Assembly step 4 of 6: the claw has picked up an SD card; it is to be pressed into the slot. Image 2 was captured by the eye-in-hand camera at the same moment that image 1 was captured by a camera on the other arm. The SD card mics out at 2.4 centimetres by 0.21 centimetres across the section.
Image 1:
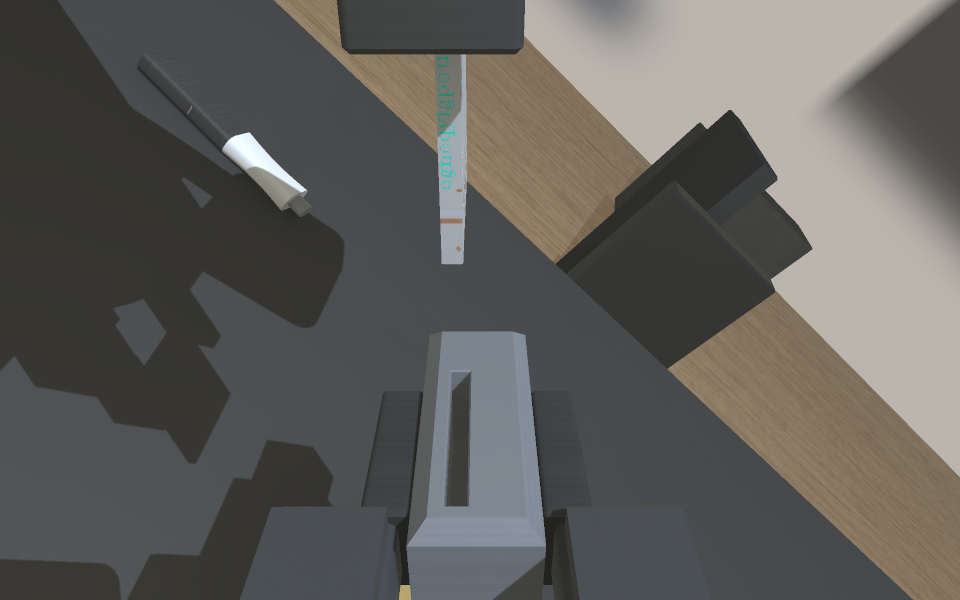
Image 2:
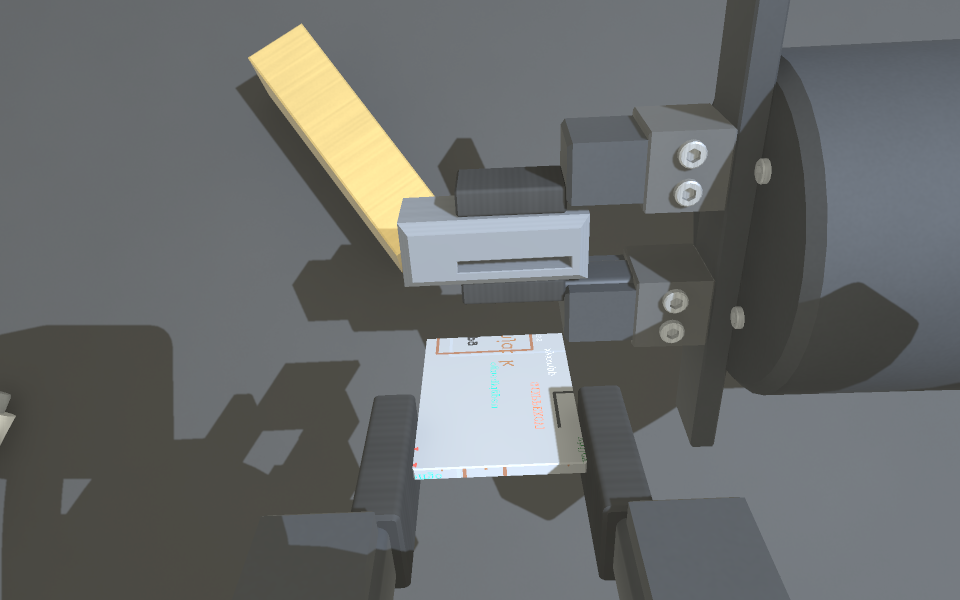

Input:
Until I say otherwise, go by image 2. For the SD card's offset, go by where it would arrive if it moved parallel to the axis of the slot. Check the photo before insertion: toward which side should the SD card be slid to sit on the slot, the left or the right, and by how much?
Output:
The right, 5 mm
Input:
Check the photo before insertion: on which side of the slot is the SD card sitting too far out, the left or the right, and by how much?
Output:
The left, 5 mm
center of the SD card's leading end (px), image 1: (456, 213)
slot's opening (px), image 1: (458, 429)
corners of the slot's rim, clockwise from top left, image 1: (451, 370), (469, 370), (467, 505), (443, 505)
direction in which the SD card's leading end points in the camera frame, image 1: [0.00, 0.85, 0.53]
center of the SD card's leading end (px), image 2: (494, 340)
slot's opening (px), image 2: (514, 265)
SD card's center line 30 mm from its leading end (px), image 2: (499, 461)
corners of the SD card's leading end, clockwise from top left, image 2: (427, 338), (561, 332), (561, 342), (428, 348)
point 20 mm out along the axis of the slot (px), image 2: (519, 314)
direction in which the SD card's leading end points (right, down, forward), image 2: [0.00, -0.51, 0.86]
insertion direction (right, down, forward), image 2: [0.00, -0.51, 0.86]
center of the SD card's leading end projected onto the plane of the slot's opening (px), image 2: (491, 265)
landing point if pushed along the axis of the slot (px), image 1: (460, 404)
